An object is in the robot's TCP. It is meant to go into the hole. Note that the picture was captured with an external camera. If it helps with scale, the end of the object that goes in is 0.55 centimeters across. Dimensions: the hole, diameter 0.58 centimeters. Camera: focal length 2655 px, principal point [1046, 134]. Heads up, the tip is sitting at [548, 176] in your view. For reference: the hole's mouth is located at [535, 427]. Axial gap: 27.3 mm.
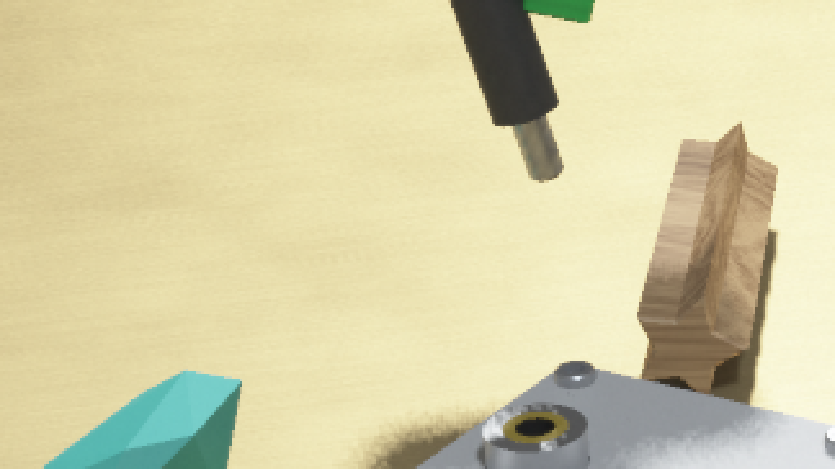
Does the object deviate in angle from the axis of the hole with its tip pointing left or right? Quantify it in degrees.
Right, 15°

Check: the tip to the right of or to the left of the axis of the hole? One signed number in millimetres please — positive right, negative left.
4.3

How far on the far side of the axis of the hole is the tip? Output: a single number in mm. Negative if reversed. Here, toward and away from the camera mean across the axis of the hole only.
29.1

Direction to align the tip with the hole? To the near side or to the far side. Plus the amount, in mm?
Near side, 29.1 mm

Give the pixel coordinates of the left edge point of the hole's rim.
[515, 429]

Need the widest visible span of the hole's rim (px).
40 px

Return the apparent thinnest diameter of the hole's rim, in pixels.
18 px

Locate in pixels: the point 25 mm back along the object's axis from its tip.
[496, 27]

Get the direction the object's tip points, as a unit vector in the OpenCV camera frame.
[0.24, 0.90, 0.37]

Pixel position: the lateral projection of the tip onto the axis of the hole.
[523, 256]

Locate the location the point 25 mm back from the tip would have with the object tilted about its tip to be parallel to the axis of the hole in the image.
[538, 22]

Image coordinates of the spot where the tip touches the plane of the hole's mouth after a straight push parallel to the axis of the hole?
[558, 338]

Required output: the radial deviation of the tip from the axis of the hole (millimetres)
29.5 mm

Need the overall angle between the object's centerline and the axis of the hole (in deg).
15°
